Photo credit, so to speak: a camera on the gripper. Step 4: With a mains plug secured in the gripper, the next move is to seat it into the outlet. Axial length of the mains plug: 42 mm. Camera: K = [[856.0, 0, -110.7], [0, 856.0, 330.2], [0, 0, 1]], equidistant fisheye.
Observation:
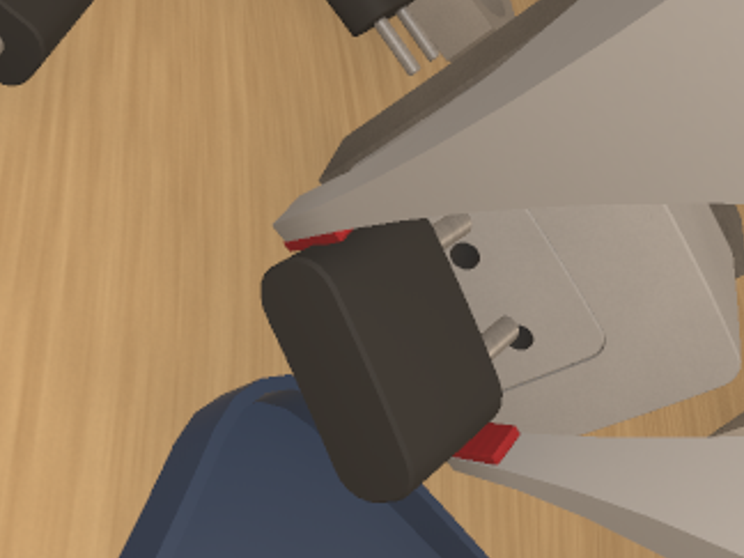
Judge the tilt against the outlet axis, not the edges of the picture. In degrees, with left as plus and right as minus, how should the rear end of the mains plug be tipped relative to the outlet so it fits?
-21°

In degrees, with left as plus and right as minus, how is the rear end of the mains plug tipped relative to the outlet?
+21°

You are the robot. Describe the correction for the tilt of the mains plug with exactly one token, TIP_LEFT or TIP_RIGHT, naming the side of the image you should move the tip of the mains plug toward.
TIP_LEFT

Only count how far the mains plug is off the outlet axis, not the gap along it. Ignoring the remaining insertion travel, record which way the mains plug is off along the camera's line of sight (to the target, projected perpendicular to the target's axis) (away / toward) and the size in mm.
Toward, 9.1 mm

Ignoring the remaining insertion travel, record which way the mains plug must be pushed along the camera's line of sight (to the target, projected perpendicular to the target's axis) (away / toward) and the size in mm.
Away, 9.1 mm

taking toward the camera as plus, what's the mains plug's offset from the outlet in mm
+9.1 mm
